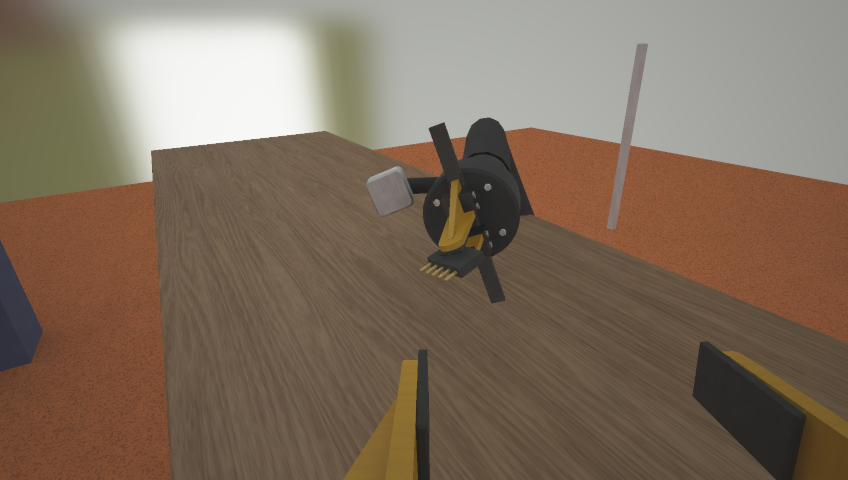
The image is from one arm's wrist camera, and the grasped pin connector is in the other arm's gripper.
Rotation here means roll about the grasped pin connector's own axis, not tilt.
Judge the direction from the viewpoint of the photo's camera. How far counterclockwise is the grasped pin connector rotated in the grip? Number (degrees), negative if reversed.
-9
